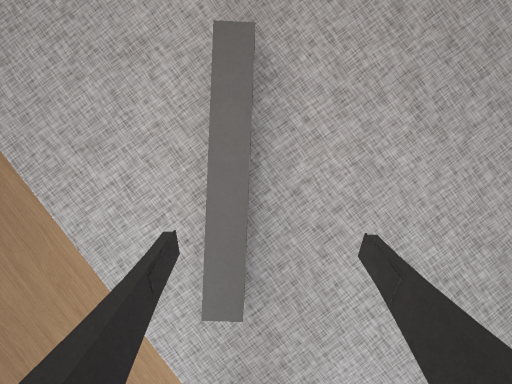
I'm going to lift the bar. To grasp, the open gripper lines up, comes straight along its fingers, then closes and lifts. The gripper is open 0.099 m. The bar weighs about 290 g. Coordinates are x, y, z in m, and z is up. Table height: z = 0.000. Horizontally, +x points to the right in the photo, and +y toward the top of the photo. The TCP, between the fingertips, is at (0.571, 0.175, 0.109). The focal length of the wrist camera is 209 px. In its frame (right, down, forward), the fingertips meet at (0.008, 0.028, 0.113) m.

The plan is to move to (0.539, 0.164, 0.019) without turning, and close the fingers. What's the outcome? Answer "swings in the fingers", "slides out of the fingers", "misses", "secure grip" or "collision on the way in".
secure grip

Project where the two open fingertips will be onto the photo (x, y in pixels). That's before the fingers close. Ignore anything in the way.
(178, 229) and (280, 231)
